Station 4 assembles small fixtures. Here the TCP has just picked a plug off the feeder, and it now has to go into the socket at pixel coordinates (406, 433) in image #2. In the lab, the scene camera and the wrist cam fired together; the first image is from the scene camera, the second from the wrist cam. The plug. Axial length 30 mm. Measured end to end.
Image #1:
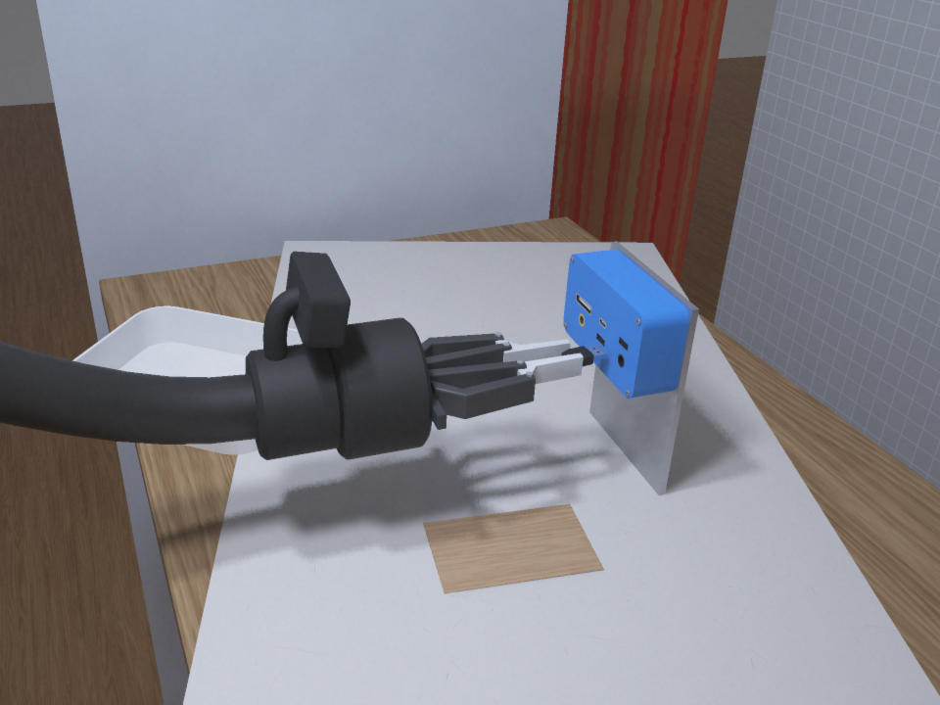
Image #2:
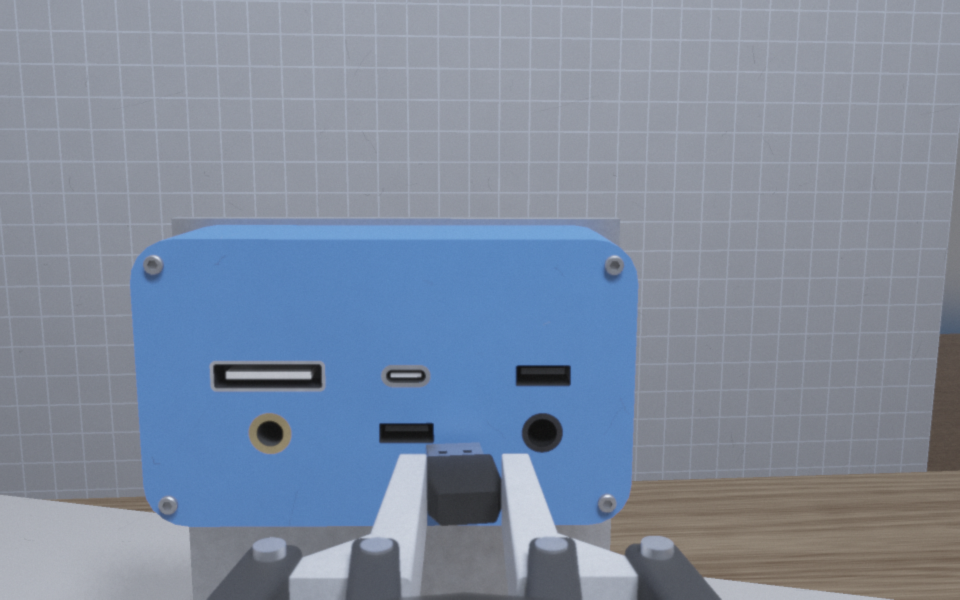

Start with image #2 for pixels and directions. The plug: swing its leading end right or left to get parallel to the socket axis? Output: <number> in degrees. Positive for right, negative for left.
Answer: 6
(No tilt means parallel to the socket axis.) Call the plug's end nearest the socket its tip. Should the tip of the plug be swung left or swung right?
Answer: It should be swung right.
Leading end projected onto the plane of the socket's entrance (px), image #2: x=452, y=448
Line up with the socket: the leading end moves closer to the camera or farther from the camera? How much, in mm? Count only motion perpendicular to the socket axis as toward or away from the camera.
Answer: Closer, 2.3 mm
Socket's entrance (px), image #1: x=600, y=339
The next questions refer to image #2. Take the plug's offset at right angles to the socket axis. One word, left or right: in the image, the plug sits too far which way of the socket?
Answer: right
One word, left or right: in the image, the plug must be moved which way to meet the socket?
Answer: left
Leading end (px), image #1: x=602, y=351
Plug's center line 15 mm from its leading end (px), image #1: x=584, y=355
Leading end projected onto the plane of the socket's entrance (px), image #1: x=606, y=351
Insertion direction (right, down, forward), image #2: [-0.02, -0.17, 0.98]
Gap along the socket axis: 3.1 mm
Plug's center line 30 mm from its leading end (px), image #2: x=467, y=507
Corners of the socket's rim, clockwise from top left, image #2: x=378, y=422, x=434, y=422, x=434, y=443, x=379, y=443
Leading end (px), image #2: x=452, y=452
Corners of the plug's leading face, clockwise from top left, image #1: x=598, y=344, x=608, y=352, x=607, y=358, x=597, y=350
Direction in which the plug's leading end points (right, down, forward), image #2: [-0.12, -0.17, 0.98]
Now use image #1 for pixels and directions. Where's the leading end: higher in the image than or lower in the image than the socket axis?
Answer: Lower
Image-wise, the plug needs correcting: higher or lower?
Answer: Higher
